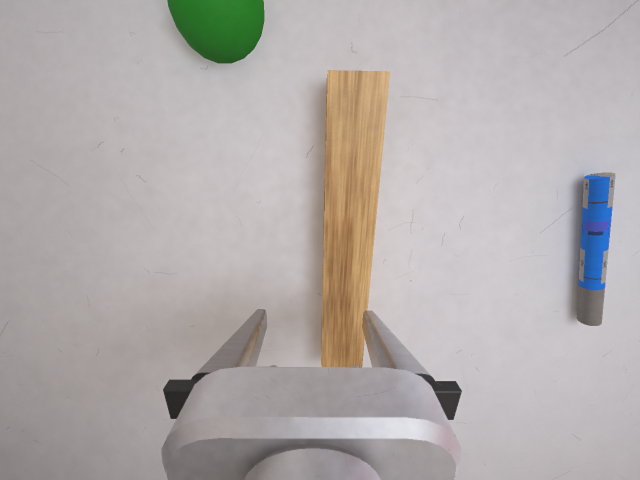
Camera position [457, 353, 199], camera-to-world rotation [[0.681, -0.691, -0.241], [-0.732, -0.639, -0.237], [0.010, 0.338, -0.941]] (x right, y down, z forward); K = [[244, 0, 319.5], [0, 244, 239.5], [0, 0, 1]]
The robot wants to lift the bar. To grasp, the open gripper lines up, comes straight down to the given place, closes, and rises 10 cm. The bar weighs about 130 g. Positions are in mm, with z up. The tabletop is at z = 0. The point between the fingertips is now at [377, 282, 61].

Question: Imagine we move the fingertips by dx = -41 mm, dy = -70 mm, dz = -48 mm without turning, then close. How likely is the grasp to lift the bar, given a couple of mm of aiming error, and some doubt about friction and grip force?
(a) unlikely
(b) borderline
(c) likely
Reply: c
